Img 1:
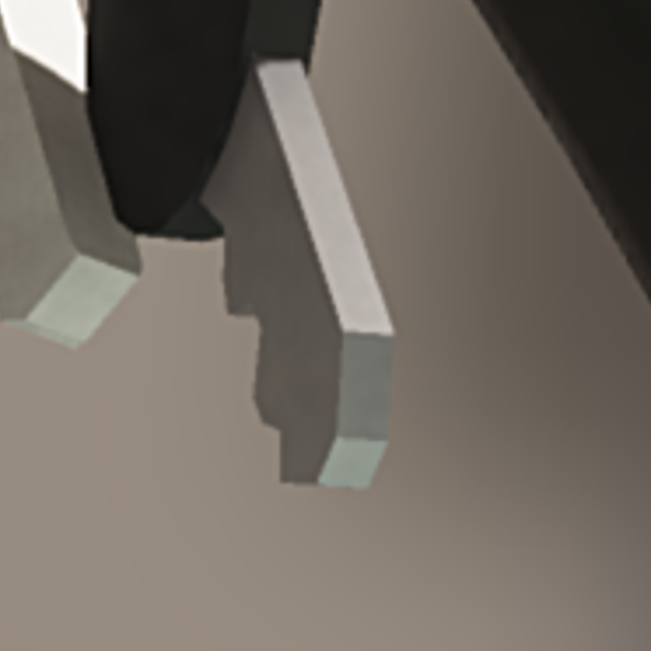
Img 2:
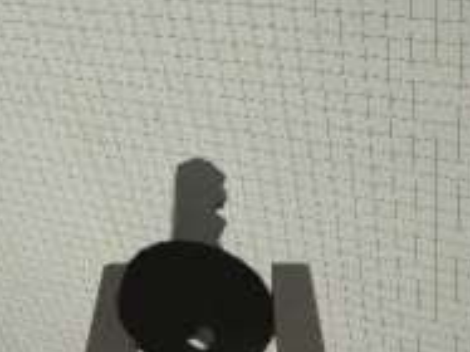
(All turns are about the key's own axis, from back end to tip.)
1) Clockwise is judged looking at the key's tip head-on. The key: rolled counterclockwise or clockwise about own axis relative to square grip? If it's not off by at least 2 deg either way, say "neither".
counterclockwise
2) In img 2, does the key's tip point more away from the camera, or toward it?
away
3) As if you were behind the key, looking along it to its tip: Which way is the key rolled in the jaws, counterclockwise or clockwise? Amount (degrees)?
clockwise, 18.2 deg
